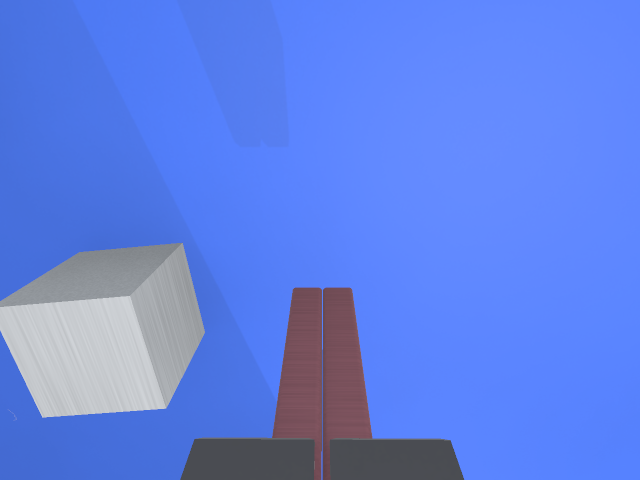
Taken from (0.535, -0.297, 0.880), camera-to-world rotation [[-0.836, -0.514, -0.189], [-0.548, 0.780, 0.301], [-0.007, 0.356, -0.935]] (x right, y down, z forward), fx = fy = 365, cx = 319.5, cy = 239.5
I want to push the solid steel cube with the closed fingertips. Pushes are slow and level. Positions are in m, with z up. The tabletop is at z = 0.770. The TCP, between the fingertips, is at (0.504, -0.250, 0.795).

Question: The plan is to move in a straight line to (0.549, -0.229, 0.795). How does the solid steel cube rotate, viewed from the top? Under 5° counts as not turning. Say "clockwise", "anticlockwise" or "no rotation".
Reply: anticlockwise

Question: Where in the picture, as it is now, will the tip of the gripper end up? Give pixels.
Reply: (136, 298)

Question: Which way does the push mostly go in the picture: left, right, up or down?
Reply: left

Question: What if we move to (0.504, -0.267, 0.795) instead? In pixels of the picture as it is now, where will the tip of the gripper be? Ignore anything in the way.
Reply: (359, 274)

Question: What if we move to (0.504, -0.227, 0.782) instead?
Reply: (283, 349)

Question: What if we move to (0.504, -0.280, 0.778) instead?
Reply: (378, 215)

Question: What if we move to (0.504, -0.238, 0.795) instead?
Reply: (298, 353)
